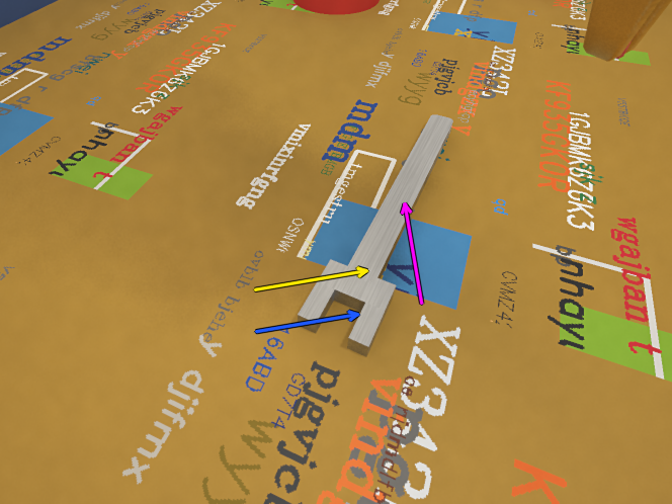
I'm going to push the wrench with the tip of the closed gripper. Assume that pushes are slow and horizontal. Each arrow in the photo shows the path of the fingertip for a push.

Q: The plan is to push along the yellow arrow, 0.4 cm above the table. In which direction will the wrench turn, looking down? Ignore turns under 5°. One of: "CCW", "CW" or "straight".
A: CCW
